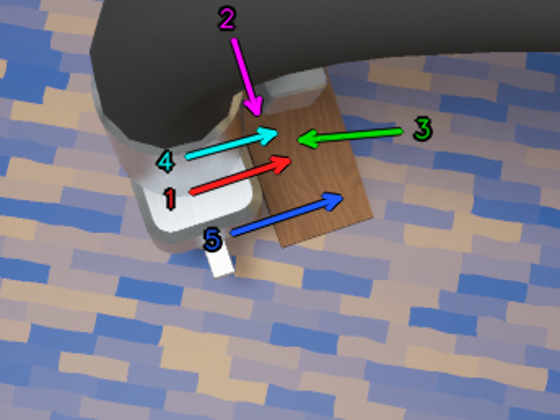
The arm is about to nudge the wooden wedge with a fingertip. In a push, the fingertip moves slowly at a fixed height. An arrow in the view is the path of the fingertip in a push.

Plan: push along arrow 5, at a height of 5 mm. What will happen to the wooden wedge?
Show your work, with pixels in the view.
The push goes from [233, 233] to [338, 198].
In the view, it goes mostly right.
The center of mass is at [295, 139].
The push's line passes below the center of mass.
Pushing right, below the center of mass, turns it counterclockwise.
Answer: It slides, and turns counterclockwise by about 45° (seen from above).
